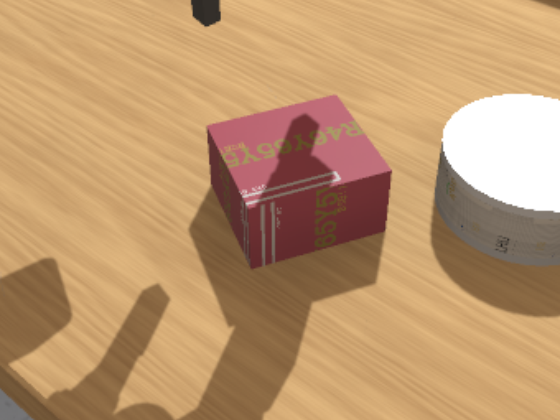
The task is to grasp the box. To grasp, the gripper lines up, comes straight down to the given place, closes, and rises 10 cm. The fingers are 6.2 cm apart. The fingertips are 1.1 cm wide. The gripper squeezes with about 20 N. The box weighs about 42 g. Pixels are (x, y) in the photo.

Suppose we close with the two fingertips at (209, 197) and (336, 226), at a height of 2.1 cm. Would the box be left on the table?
Yes.
